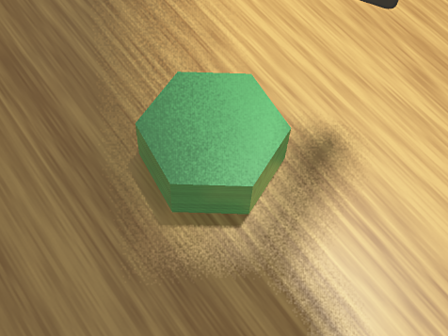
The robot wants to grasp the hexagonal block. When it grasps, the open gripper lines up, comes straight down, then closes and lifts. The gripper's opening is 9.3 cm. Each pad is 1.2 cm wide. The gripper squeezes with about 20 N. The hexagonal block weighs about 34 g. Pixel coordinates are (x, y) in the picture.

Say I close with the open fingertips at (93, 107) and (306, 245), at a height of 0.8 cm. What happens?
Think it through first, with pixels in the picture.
Way in: clear.
The fingers overlap it by 1.3 cm from their tips.
Width at the pads: 4.6 cm
Once gripped, the pads press on it head-on.
Weight: about 34 g
Center of mass: (212, 141), 1.3 cm horizontally from the middle of where it's gripped
The pads can hold that.
Answer: It's held firmly, and lifts cleanly.
